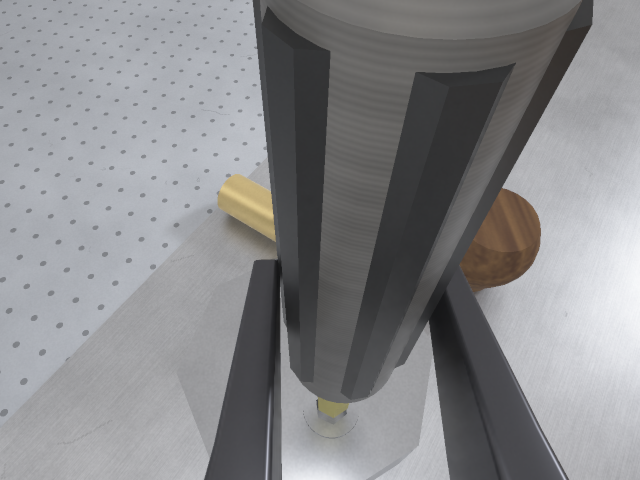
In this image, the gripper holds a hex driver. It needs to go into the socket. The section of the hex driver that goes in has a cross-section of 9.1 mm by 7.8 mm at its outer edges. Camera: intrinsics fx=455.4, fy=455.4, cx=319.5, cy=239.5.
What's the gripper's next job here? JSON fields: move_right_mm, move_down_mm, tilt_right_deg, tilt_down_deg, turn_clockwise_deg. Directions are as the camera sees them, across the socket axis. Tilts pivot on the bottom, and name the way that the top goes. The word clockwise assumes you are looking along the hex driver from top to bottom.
{"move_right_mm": 0.0, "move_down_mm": 0.1, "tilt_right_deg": -1, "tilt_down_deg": 0, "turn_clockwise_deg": -4}
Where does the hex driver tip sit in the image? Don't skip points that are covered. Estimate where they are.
(332, 401)
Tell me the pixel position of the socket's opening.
(331, 407)
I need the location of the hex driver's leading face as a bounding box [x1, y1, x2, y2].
[319, 387, 345, 415]
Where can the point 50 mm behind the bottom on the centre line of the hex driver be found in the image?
(346, 329)
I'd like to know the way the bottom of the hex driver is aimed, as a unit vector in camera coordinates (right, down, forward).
[-0.03, 0.55, 0.83]
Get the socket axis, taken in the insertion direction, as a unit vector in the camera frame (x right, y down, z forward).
[-0.01, 0.55, 0.83]
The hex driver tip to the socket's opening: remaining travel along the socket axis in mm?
Hard to tell when looking along the axis: probably 1 to 16 mm. A side view would settle it.
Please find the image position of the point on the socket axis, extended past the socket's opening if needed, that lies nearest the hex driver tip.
(332, 401)
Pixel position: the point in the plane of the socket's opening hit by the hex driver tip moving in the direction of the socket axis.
(331, 406)
